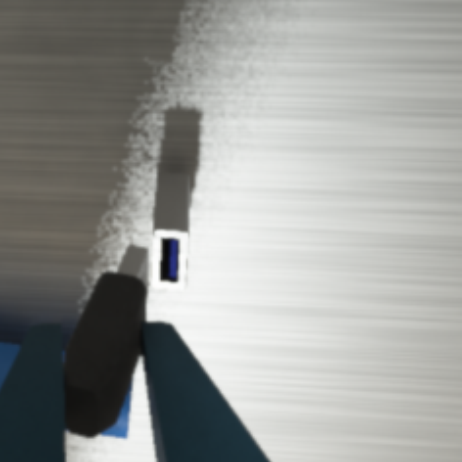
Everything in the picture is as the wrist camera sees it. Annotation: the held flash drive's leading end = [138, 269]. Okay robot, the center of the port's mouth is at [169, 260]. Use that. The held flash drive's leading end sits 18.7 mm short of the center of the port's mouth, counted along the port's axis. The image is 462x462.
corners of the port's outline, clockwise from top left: [160, 236], [181, 237], [178, 284], [157, 282]
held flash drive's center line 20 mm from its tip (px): [111, 336]
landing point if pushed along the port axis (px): [143, 218]
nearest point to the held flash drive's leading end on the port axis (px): [167, 314]
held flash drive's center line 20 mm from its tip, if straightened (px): [133, 335]
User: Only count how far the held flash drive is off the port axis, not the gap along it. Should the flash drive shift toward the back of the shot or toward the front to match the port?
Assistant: Toward the back
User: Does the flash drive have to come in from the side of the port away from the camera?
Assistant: No
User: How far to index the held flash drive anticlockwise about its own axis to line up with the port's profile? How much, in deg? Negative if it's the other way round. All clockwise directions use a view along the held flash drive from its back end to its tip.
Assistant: -1
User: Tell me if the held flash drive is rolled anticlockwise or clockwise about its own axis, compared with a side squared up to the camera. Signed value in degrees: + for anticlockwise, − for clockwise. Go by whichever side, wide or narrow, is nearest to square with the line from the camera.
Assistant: +17
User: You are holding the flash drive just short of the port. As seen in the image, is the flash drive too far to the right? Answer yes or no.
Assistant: No
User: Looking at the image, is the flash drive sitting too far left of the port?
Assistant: Yes
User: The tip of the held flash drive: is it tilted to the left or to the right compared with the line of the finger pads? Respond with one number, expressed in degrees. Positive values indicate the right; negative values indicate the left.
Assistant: +20
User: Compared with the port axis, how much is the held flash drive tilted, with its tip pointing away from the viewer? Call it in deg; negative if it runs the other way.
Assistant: -3
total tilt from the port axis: 12 deg
